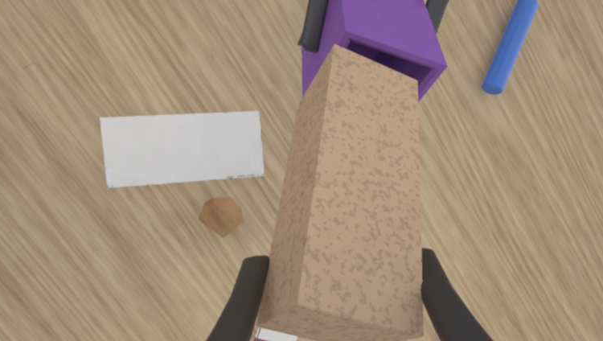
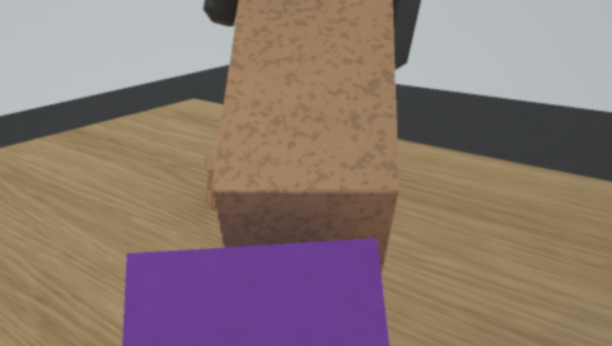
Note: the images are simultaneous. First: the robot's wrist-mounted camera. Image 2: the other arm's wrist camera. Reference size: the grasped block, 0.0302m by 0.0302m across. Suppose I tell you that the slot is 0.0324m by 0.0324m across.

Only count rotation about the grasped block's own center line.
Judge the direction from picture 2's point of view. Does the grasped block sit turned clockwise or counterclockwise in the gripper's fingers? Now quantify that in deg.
counterclockwise, 28.1°

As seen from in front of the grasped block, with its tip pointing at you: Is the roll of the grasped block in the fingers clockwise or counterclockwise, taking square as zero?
counterclockwise

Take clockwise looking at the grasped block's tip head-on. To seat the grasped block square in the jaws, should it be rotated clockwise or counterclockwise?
clockwise
